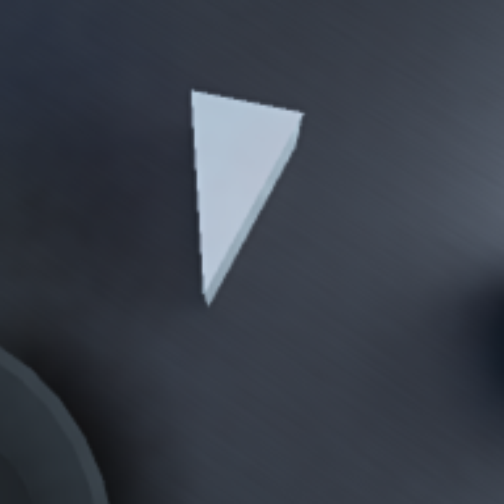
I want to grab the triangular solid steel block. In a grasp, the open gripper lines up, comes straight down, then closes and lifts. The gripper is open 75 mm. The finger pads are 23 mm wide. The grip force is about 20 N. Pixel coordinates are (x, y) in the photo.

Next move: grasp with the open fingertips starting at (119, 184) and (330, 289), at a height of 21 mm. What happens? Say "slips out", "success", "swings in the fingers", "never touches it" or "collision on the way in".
success
